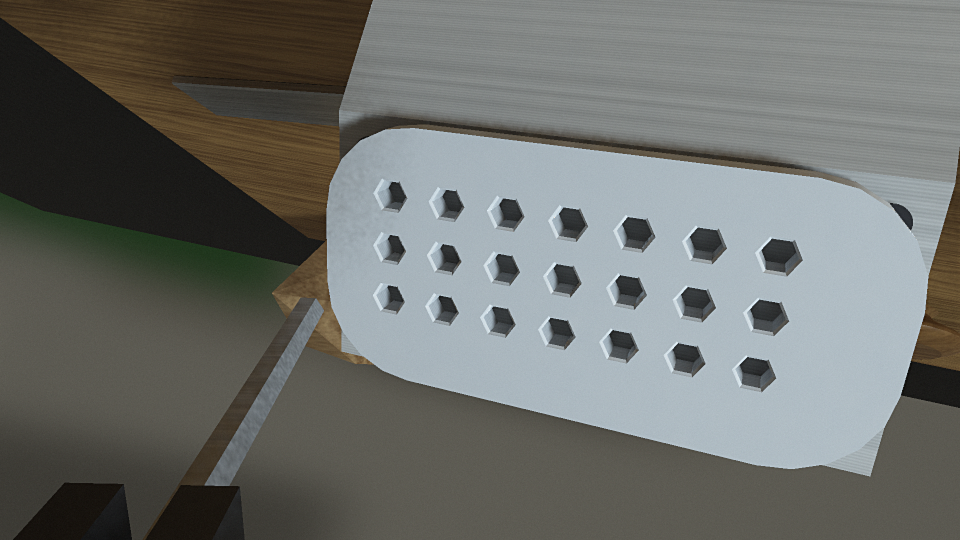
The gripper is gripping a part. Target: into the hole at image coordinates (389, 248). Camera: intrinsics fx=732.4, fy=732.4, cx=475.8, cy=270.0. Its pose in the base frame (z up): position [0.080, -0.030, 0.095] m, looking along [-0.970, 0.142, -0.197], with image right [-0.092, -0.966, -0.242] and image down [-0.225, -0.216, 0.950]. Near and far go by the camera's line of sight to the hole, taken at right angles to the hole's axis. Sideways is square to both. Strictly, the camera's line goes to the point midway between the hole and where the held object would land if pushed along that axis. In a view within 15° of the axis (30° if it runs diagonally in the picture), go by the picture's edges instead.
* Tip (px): [309, 309]
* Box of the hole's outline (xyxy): [376, 234, 402, 262]
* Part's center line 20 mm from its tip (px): [270, 375]
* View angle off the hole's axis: 32.4°
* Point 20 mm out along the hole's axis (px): [321, 290]
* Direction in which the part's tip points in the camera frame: [0.00, -0.32, 0.95]
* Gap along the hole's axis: 20.2 mm
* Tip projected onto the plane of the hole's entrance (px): [378, 265]
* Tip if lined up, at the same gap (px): [320, 290]
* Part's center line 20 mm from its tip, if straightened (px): [211, 372]
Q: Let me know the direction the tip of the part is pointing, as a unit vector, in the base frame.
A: [-0.85, 0.20, -0.49]
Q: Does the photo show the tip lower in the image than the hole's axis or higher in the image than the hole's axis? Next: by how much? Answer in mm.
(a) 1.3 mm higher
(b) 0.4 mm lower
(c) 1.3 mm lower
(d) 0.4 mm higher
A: c
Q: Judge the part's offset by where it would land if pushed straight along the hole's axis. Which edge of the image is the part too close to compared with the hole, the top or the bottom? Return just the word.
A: bottom
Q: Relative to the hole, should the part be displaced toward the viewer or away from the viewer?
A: Toward the viewer
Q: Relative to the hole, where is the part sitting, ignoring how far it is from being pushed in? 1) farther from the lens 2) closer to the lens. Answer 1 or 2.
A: 1
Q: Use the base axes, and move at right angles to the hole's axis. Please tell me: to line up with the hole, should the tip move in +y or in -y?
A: -y
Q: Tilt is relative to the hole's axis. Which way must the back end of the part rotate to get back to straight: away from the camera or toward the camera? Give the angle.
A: Away from the camera, 17.7°
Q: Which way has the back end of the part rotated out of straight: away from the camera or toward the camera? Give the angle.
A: Toward the camera, 17.7°
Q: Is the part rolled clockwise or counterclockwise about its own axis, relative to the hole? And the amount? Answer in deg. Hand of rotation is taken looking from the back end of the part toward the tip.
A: Counterclockwise, 2.2°
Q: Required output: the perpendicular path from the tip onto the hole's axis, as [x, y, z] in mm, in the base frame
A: [2.1, -1.6, -2.6]
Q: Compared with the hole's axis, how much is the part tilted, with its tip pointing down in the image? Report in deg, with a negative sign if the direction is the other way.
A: -10.8
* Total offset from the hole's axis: 3.7 mm
